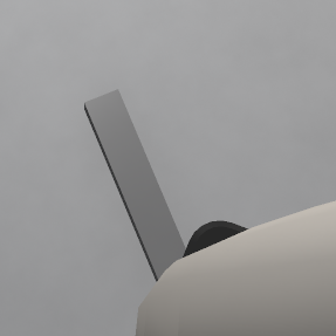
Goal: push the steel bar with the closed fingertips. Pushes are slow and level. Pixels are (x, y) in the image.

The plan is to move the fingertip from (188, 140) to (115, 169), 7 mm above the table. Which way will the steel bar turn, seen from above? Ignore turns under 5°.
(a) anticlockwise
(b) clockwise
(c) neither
a

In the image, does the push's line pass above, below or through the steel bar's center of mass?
Above it
